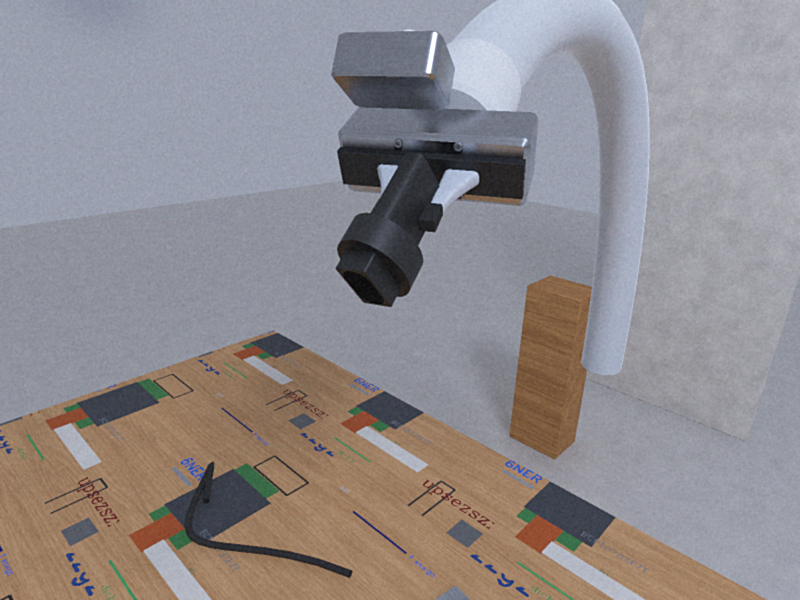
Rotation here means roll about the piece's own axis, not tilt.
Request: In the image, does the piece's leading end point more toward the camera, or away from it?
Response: Toward
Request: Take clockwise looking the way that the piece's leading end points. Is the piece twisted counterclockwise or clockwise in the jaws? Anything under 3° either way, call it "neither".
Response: Clockwise
